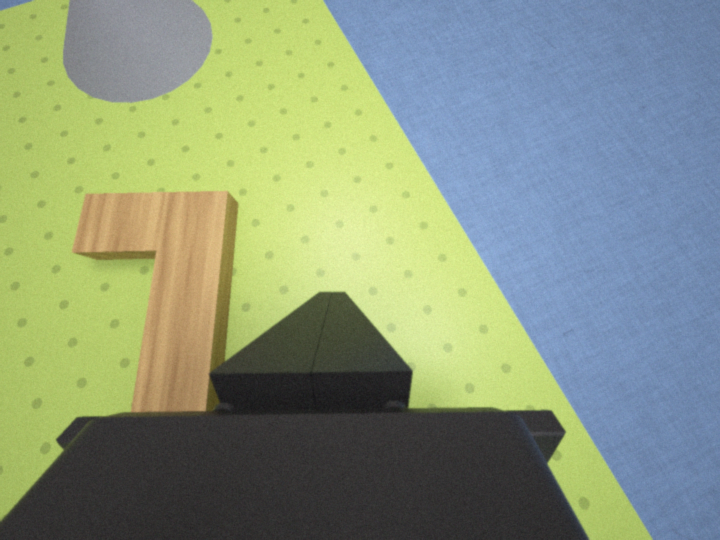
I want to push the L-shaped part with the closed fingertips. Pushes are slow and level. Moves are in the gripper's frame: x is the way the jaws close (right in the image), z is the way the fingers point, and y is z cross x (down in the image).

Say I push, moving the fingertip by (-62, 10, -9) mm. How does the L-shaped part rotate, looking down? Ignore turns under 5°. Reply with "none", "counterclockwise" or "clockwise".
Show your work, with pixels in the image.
The push goes from (333, 306) to (174, 343).
In the image, it goes mostly left.
The center of mass is at (173, 308).
The push's line passes below the center of mass.
Pushing left, below the center of mass, turns it clockwise.
Answer: clockwise

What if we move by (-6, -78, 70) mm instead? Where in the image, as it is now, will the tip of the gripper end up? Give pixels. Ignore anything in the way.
(323, 92)
